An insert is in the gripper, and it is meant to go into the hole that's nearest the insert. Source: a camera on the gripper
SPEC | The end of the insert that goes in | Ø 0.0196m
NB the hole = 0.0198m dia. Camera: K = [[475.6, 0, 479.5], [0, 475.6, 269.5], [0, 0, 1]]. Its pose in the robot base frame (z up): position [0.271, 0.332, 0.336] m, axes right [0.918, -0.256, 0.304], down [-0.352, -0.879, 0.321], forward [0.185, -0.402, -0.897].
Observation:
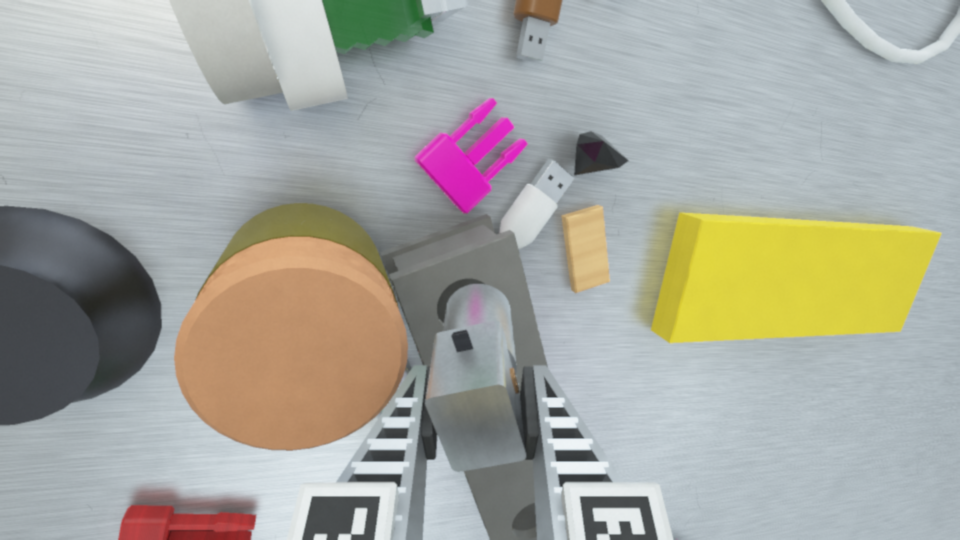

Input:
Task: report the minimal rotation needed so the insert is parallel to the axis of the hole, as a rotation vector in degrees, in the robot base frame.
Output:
[-3, 19, 0]

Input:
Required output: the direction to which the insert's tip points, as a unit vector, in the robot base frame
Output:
[0.33, 0.05, -0.94]

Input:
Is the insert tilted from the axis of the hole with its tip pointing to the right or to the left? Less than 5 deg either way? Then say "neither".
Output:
right

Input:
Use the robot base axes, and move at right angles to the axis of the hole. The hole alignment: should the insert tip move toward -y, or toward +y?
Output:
-y

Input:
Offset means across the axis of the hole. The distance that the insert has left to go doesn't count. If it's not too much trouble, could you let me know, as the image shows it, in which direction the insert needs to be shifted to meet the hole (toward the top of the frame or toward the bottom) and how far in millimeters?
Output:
Toward the bottom of the frame, 5 mm

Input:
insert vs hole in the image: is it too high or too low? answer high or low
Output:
high

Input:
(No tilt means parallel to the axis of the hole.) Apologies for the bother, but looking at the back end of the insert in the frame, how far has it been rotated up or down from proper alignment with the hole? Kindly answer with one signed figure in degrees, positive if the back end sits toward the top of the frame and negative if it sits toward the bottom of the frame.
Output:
-8°

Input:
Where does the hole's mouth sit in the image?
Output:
[465, 306]

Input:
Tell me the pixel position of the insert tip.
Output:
[478, 310]

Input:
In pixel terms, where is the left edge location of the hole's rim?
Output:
[436, 310]

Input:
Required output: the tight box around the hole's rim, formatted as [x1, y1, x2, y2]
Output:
[436, 278, 493, 333]

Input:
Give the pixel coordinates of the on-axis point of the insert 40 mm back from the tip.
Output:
[477, 404]

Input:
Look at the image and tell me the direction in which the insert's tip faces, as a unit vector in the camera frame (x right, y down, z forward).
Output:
[0.00, -0.46, 0.89]

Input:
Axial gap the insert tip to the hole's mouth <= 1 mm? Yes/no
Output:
no

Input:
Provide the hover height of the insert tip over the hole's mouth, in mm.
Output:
14 mm

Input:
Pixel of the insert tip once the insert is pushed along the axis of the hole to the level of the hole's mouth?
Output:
[465, 293]

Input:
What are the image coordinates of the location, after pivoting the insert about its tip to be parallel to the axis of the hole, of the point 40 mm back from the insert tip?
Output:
[530, 380]
